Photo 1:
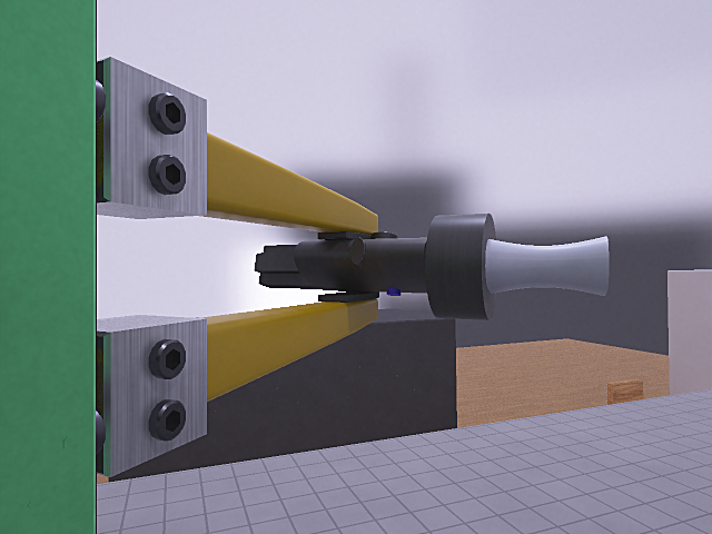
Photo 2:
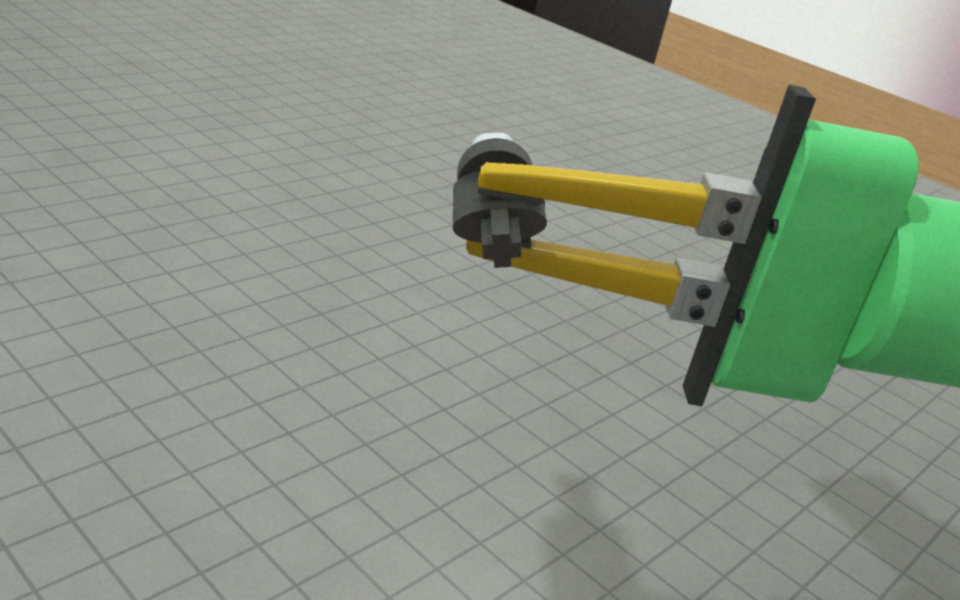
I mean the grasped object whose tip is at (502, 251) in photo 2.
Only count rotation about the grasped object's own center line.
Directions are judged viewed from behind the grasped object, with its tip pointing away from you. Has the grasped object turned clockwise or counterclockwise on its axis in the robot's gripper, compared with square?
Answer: Clockwise
